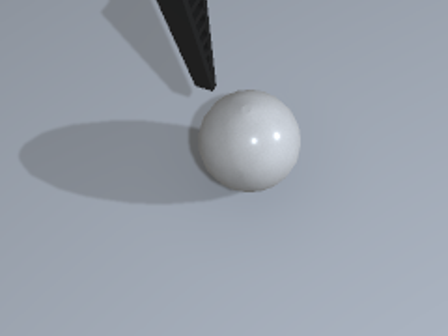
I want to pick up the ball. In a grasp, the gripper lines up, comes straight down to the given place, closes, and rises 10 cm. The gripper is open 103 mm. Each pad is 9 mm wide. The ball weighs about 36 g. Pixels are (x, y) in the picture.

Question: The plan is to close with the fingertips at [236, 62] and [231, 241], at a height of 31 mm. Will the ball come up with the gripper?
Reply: Yes
